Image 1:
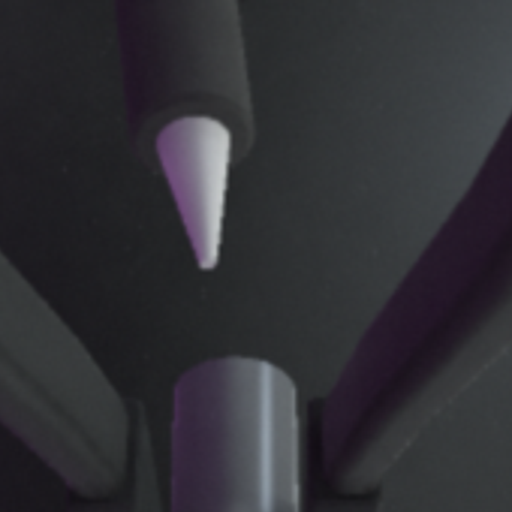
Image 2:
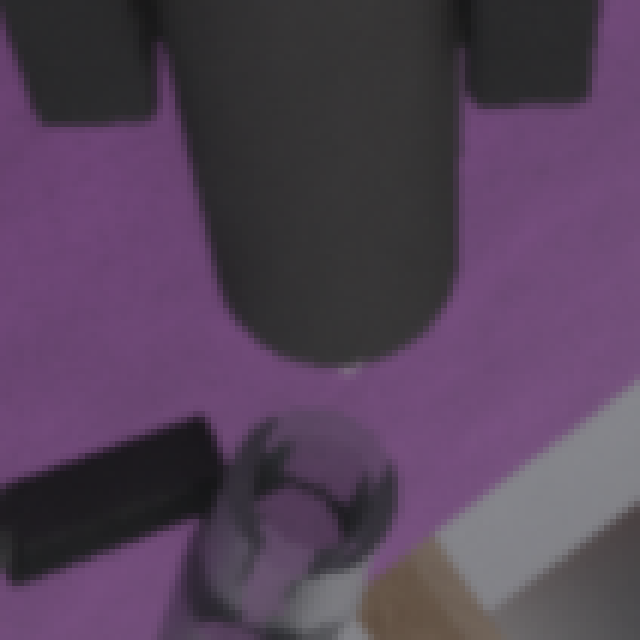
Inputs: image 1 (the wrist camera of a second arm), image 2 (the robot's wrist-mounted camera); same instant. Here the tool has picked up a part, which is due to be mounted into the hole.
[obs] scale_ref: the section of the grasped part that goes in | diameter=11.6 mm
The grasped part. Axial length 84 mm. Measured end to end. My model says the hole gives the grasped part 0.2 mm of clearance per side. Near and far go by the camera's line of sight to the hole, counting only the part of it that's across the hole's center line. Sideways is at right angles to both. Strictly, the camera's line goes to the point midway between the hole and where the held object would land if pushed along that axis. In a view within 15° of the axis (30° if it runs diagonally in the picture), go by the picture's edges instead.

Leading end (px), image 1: (207, 264)
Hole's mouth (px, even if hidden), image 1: (235, 395)
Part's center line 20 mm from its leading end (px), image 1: (194, 153)
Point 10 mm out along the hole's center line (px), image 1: (235, 339)
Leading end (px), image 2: (348, 359)
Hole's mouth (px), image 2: (313, 489)
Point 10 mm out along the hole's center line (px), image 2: (327, 460)
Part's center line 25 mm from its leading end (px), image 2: (335, 243)
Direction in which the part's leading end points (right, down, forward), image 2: [0.04, 0.45, 0.89]
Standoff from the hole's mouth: 26 mm
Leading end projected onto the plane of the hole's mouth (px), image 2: (310, 445)
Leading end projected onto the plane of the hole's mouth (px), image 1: (205, 402)

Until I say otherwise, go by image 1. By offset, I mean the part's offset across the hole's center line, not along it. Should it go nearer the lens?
Yes

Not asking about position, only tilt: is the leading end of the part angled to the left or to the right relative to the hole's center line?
Right

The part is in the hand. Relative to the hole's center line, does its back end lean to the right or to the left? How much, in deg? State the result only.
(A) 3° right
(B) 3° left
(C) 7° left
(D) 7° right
C

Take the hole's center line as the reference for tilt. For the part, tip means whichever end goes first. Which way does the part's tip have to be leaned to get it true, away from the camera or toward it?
Toward

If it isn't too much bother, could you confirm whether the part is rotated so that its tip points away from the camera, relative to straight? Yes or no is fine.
Yes

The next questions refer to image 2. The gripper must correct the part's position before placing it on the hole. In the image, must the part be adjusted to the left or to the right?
To the right

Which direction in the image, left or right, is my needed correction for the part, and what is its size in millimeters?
Right, 2 mm
